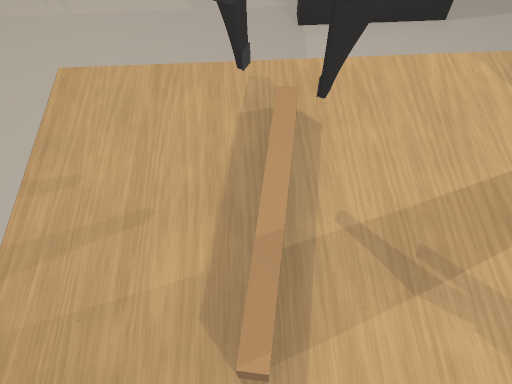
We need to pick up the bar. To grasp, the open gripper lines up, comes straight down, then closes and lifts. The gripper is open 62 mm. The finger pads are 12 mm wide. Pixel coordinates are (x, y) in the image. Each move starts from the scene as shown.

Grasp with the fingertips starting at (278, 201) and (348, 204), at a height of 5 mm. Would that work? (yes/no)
no

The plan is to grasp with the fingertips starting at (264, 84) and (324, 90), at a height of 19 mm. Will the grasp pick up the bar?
No

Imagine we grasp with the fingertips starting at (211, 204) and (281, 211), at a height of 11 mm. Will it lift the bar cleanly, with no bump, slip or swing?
No
